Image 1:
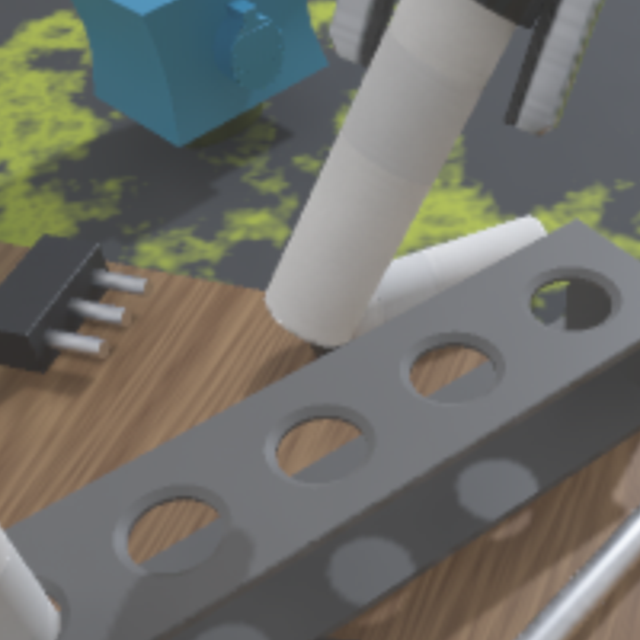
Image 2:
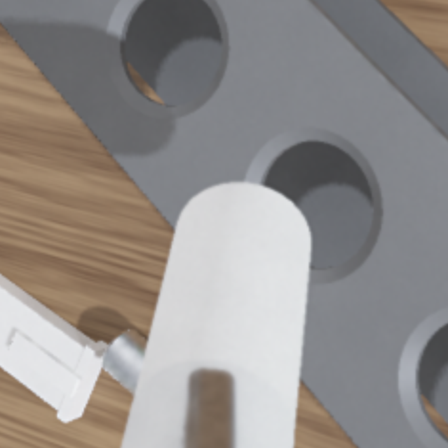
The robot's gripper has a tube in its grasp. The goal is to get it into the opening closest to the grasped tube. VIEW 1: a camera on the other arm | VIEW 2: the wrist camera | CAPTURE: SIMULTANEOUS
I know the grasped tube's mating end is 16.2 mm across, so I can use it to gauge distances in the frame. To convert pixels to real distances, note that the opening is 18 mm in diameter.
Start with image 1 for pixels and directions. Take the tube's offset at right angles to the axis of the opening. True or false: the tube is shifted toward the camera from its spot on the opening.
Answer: False
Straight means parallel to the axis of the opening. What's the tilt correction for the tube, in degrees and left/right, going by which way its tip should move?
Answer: 34° right
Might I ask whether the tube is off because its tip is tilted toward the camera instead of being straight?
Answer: Yes
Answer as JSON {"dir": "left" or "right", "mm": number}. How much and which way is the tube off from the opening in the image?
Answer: {"dir": "right", "mm": 2}
